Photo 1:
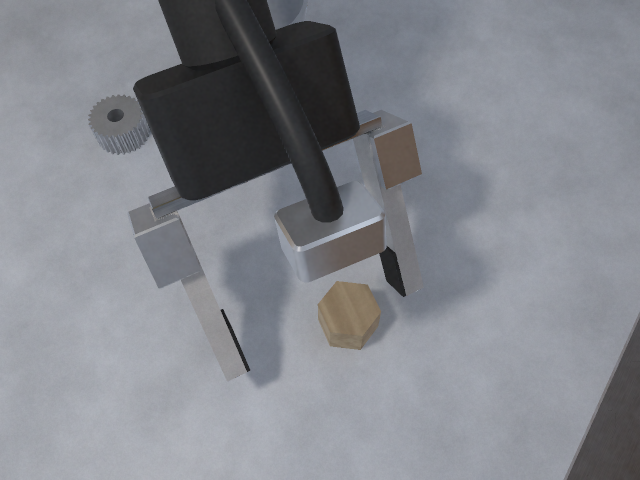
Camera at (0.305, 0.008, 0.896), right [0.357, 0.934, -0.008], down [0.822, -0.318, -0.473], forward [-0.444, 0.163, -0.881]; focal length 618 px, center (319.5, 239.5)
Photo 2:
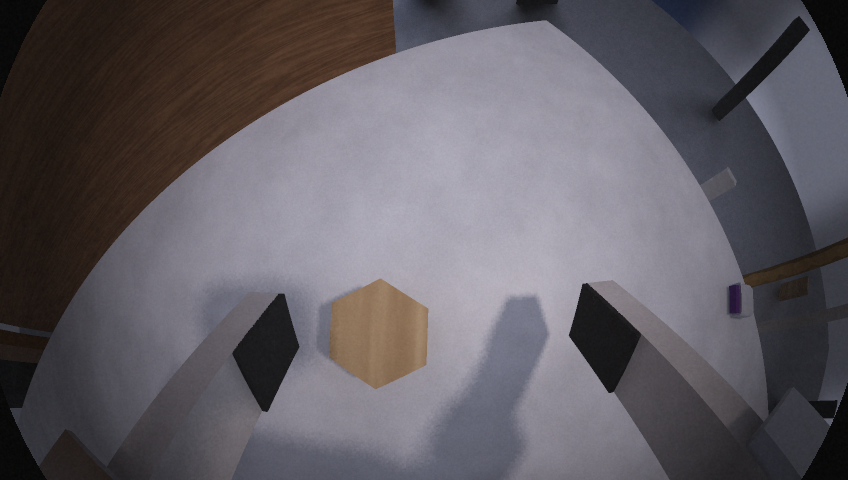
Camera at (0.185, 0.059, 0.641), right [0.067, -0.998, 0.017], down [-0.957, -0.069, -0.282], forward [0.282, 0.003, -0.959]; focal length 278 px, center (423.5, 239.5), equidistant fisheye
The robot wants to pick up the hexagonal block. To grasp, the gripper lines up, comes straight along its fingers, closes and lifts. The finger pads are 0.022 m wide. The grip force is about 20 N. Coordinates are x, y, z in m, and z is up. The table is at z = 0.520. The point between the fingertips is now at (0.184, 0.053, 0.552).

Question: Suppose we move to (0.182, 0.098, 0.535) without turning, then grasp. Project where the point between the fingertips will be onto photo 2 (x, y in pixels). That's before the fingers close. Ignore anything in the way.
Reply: (317, 316)

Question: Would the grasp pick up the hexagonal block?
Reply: Yes
